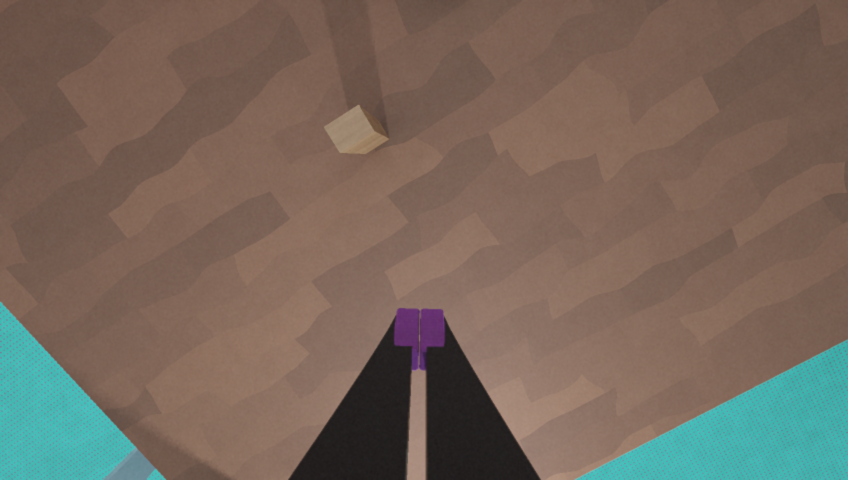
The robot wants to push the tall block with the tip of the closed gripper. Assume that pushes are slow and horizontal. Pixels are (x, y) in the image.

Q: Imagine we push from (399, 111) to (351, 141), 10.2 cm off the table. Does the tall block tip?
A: Yes.
